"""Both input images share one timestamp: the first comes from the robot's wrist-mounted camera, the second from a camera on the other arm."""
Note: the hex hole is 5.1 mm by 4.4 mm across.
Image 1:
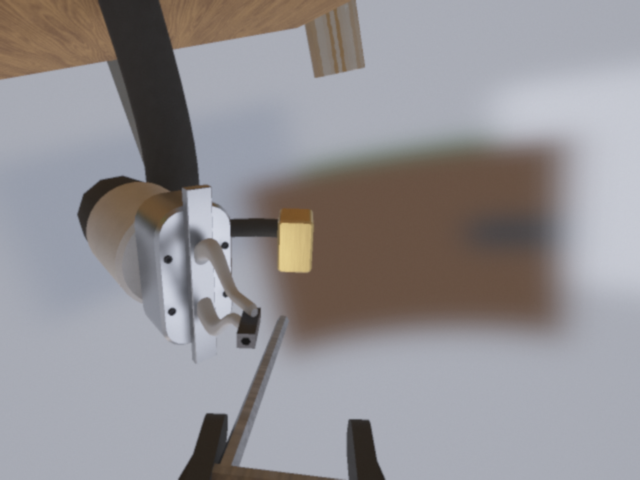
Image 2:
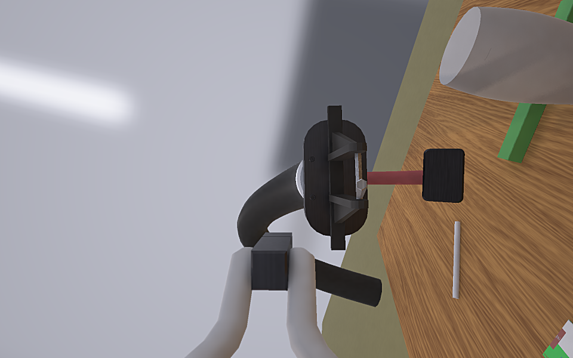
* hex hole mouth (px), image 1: (245, 341)
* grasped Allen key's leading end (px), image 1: (283, 320)
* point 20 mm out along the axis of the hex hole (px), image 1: (238, 370)
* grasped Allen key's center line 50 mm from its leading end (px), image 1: (254, 396)
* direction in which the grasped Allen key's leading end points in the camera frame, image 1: [0.07, -0.21, 0.98]
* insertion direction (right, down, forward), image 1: [-0.02, -0.37, 0.93]
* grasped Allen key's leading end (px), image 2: (361, 184)
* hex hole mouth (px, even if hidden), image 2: (279, 247)
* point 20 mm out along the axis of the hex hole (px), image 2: (284, 235)
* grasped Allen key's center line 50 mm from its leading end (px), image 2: (360, 192)
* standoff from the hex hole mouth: 25 mm
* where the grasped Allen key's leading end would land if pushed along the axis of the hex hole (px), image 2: (377, 185)
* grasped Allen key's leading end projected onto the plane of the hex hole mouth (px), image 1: (286, 288)

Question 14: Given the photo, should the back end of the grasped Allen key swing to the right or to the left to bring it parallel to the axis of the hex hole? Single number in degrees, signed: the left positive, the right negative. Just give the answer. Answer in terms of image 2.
9

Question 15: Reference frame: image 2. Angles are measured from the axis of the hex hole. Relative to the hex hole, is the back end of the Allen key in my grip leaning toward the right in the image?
Yes

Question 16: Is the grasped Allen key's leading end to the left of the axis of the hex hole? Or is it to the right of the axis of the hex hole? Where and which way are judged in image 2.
right

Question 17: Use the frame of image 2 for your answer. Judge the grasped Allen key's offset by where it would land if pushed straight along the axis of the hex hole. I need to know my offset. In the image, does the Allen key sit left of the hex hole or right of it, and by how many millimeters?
Right of it, 29 mm

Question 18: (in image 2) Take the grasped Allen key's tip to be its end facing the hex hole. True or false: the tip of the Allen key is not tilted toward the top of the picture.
False

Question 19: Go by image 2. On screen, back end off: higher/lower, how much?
Lower, 6°

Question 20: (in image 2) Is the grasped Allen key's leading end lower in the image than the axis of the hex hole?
no

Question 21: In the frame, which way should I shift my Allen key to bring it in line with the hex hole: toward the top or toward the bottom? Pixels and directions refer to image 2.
bottom

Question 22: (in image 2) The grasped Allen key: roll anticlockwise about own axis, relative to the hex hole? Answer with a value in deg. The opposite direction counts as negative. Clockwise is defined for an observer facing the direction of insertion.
-1

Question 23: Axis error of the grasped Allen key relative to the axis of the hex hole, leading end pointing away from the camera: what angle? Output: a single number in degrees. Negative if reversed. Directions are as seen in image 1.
8

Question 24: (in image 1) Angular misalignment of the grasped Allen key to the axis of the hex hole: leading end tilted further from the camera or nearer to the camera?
further
